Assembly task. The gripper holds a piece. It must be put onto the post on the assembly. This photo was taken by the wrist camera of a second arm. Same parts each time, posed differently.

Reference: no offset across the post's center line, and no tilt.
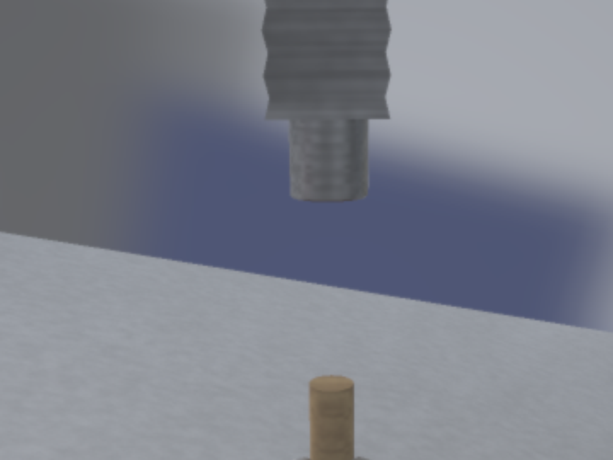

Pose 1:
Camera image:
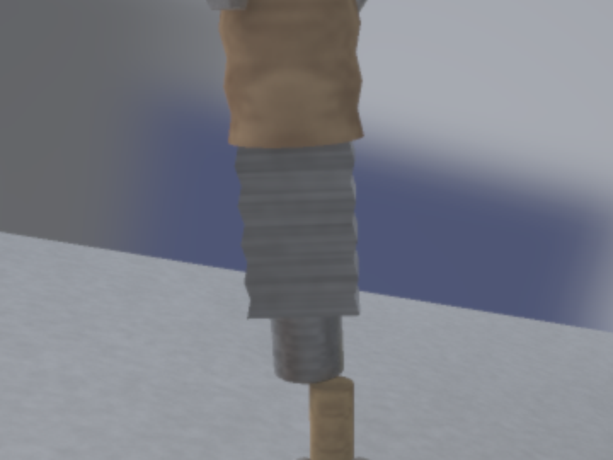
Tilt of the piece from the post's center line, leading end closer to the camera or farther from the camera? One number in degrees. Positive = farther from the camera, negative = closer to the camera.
+2
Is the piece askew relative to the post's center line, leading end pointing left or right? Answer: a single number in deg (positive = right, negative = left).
+2
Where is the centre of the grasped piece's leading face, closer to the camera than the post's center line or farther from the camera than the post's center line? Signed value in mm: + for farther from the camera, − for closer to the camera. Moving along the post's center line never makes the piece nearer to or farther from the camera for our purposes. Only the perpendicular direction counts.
+4.7

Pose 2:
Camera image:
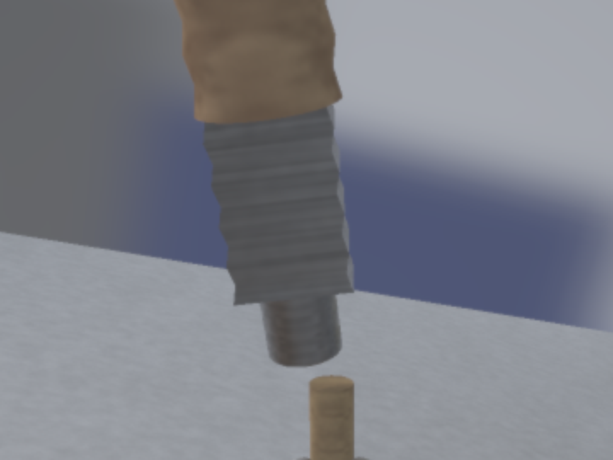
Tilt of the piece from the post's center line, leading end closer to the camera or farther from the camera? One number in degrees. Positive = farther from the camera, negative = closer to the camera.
+8
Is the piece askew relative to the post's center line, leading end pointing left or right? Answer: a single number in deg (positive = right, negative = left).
+7
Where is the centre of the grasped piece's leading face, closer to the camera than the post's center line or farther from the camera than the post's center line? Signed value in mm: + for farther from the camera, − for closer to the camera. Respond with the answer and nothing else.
-2.1

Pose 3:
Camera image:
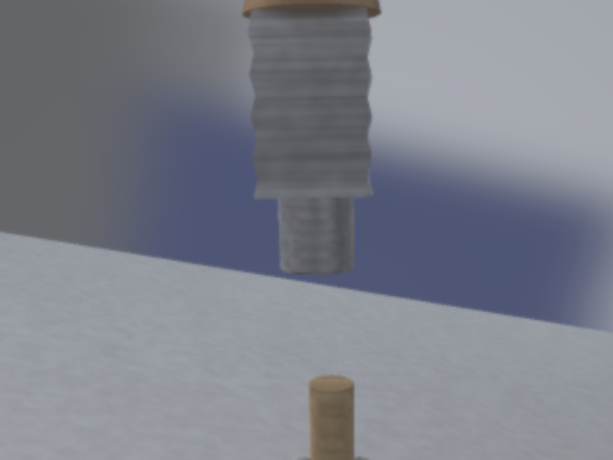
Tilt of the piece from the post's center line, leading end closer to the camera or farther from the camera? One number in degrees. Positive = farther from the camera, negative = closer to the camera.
-5
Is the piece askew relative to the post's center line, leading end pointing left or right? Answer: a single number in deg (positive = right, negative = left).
0
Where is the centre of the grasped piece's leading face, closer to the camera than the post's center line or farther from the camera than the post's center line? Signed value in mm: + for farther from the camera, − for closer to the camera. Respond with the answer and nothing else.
+3.0

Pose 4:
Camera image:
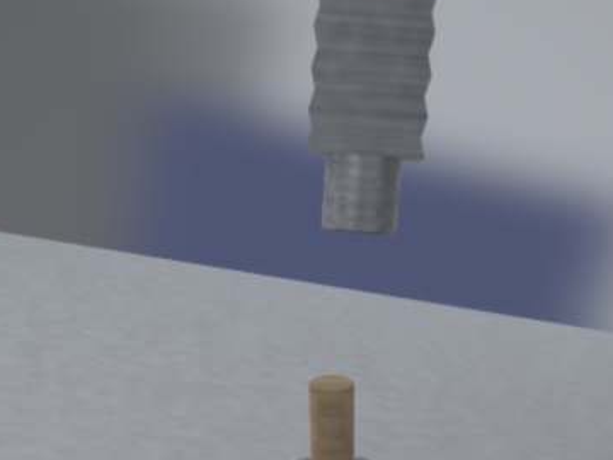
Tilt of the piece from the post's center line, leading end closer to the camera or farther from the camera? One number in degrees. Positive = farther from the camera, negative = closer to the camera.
-8
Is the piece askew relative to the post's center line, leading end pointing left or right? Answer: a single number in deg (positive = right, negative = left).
-4
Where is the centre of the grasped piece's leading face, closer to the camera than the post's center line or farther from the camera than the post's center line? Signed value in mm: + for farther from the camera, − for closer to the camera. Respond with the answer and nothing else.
+3.7

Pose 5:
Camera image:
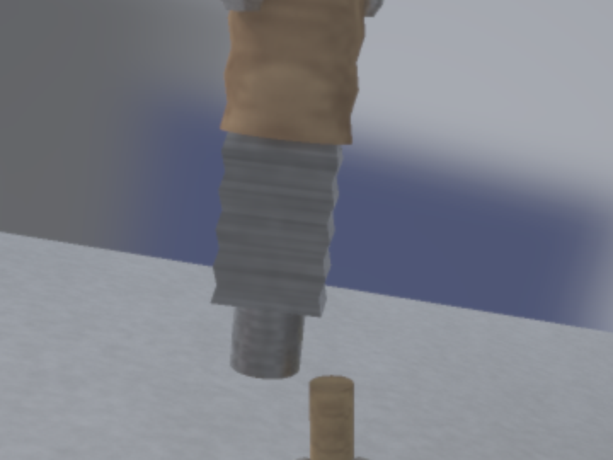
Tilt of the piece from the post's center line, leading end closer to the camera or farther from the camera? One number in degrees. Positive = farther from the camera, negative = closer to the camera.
-1
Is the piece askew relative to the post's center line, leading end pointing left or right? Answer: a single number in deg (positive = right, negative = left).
-7
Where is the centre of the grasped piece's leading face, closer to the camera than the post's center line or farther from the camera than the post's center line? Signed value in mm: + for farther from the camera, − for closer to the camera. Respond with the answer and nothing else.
+5.7

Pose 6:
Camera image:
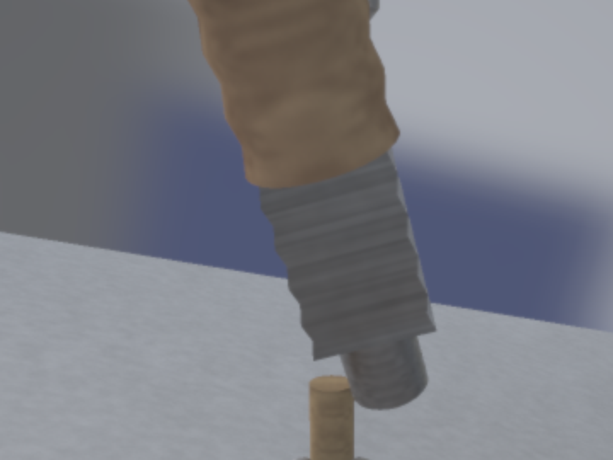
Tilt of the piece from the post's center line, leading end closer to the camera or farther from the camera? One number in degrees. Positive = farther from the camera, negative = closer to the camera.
+14
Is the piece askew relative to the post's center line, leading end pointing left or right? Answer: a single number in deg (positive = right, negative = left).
+15
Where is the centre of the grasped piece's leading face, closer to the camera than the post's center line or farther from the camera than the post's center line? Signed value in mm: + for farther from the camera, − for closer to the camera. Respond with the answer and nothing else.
-8.5

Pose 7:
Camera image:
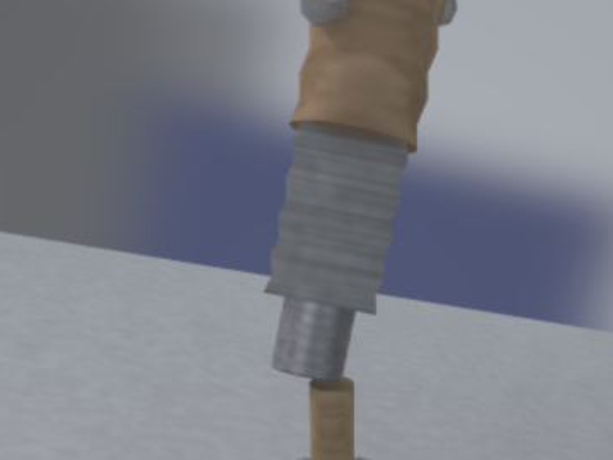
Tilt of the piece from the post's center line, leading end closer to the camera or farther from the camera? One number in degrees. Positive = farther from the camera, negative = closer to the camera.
-14
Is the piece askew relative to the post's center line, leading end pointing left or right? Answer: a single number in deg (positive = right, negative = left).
-12
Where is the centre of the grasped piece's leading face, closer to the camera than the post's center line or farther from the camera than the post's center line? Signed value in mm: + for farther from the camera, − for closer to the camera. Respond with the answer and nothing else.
-0.6
